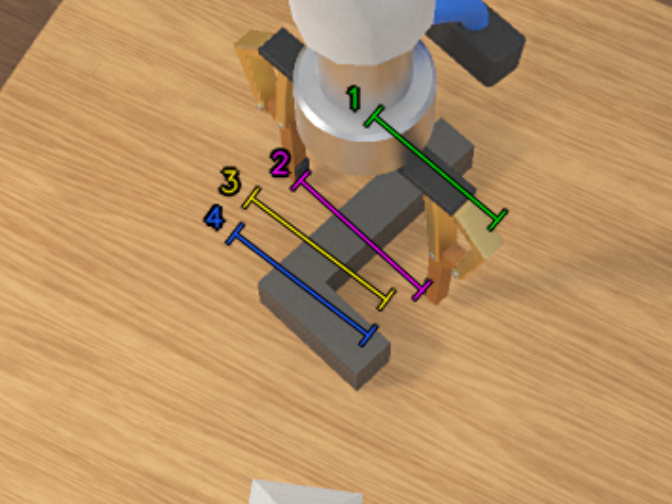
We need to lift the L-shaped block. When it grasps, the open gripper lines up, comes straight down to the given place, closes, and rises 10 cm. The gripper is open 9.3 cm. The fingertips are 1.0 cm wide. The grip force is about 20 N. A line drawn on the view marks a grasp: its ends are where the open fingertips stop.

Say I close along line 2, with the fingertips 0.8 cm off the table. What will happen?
It's held firmly, and lifts cleanly.
